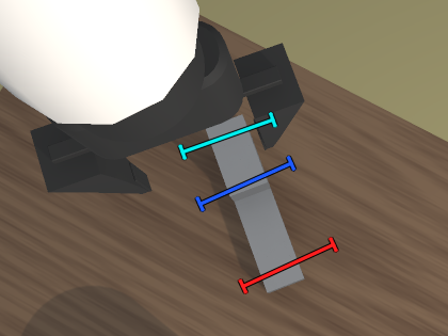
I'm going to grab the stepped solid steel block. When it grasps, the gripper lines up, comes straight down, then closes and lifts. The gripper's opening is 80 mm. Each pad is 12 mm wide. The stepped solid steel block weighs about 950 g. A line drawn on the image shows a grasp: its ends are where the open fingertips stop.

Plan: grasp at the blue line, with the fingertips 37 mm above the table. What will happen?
It's held firmly, and lifts cleanly.
